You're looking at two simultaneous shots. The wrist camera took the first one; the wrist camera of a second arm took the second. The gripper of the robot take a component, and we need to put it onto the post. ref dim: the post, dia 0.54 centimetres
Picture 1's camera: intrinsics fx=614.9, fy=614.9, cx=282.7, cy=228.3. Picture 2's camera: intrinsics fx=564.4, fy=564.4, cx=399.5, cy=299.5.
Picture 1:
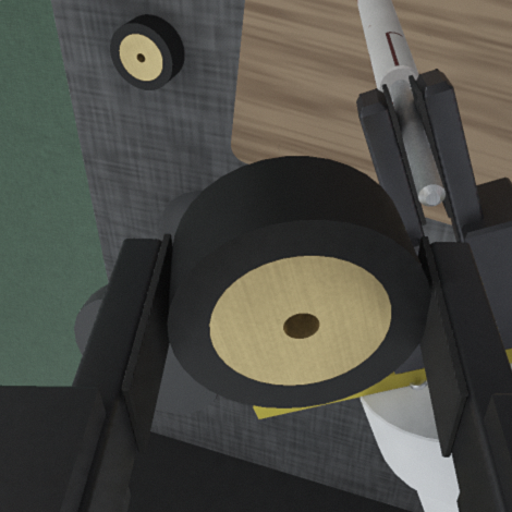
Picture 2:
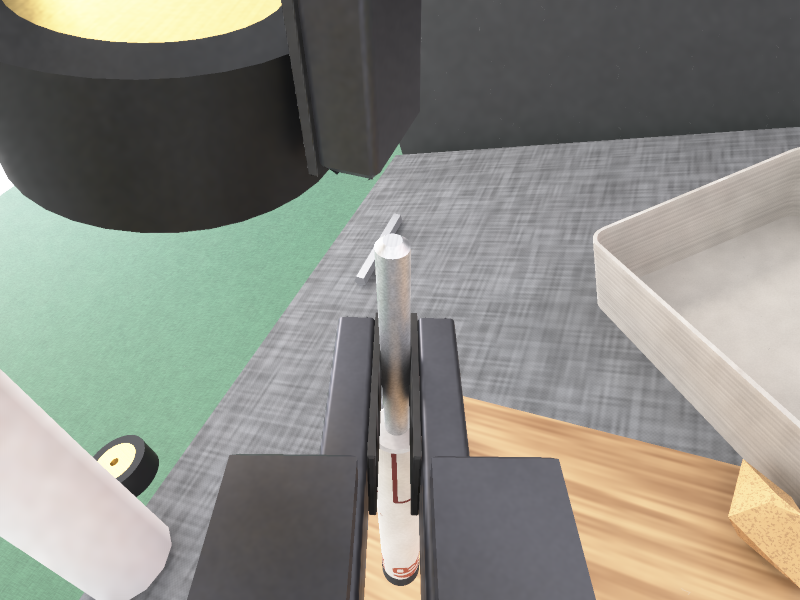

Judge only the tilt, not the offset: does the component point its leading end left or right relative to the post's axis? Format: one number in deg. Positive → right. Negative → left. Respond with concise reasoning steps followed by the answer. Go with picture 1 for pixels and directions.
Leading end at (289, 253)
10 mm back along its center line: (295, 289)
If it were straight, that would be at (288, 289)
The difference has a component of 6.8 px right
At about 5.64 px/mm, that's 6.8 / 5.64 = 1.2 mm
Its tail end leans asin(1.2 / 10) = 7° that way, so its leading end points left
So: -7
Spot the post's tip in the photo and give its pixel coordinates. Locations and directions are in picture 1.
(432, 199)
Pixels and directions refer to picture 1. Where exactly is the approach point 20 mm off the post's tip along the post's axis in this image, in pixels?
(452, 263)
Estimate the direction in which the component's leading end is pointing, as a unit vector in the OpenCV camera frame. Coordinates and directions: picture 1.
[-0.10, -0.60, 0.79]
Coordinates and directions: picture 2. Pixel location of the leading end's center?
(183, 127)
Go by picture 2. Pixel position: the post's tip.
(392, 240)
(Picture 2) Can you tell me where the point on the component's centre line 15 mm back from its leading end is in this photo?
(159, 14)
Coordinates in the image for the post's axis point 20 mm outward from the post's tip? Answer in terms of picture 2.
(389, 113)
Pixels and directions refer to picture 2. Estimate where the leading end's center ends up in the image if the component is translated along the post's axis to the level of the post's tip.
(210, 210)
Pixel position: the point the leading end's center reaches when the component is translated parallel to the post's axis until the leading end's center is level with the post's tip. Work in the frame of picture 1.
(290, 209)
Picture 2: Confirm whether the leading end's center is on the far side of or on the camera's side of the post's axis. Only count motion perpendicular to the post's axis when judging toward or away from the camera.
Far side
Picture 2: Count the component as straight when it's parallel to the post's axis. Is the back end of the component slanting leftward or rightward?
It slants rightward.
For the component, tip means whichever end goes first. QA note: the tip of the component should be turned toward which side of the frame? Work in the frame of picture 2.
Right
